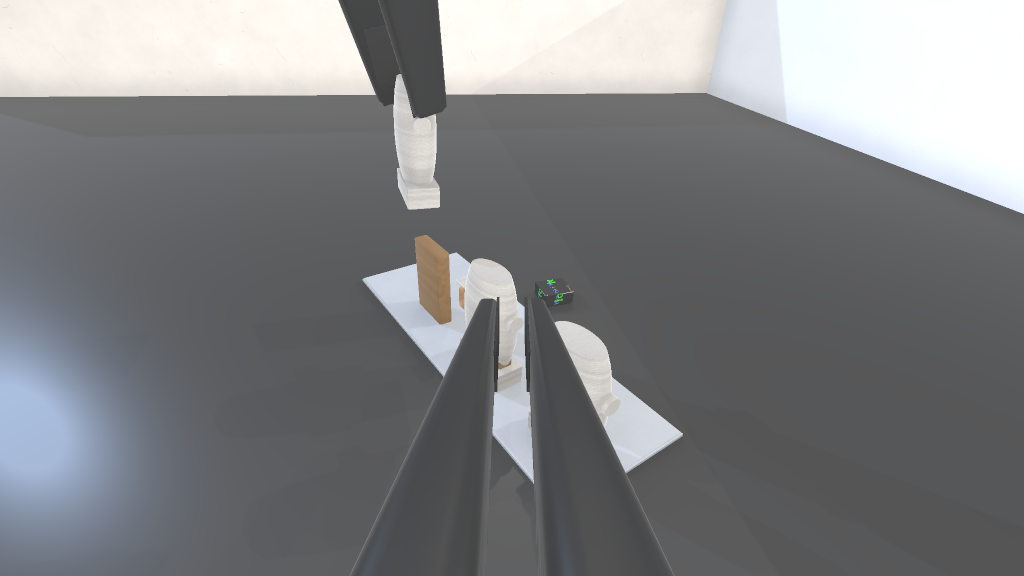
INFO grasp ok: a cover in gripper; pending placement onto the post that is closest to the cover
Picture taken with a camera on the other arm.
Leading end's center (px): (418, 196)
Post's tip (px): (431, 245)
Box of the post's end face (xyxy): [413, 234, 450, 257]
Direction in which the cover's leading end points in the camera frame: [-0.05, 0.87, 0.49]
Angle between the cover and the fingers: 12°
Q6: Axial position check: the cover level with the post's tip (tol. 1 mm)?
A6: No
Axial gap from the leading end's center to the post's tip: 27.1 mm
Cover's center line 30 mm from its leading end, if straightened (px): (413, 131)
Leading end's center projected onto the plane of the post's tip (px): (421, 248)
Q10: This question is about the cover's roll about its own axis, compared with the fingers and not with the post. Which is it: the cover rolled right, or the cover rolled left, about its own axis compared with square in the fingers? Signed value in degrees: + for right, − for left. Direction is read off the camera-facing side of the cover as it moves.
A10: -16
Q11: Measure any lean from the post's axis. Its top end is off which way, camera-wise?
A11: Away from the camera.
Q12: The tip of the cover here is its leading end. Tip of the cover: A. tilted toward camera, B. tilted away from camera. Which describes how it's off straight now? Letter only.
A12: A
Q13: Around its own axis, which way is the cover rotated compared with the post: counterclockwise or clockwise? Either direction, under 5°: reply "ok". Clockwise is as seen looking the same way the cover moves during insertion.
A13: Clockwise
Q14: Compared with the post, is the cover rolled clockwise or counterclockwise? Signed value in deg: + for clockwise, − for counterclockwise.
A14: 16
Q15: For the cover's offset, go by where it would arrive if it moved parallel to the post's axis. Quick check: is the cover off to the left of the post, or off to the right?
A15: It's off to the left.
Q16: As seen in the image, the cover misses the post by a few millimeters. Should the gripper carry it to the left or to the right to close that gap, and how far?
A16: To the right, 4.8 mm
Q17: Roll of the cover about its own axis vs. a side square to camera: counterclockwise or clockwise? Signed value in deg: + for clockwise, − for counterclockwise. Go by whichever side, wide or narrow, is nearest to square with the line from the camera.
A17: -9
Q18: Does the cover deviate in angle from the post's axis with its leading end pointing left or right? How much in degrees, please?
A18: Left, 1°
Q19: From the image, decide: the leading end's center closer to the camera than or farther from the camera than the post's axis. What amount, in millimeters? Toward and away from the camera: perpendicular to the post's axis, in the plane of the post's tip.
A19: Closer, 2.3 mm
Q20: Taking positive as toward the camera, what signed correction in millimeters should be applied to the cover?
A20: -2.3 mm
